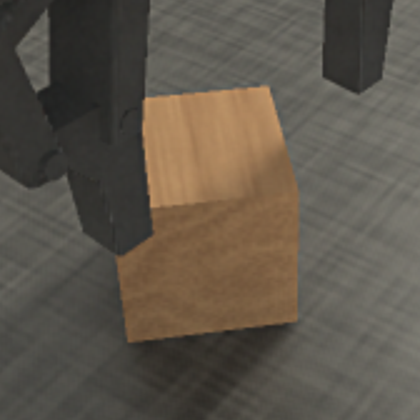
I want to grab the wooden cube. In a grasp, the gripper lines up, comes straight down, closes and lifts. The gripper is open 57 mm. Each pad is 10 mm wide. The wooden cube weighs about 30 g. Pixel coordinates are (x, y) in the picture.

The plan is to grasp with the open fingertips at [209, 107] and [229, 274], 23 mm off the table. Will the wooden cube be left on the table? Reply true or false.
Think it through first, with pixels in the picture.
Way in: clear.
The fingers overlap it by 14 mm from their tips.
Width at the pads: 37 mm
Once gripped, the pads press on it head-on.
Weight: about 30 g
Center of mass: [199, 212], 5 mm horizontally from the middle of where it's gripped
The pads can hold that.
Answer: false
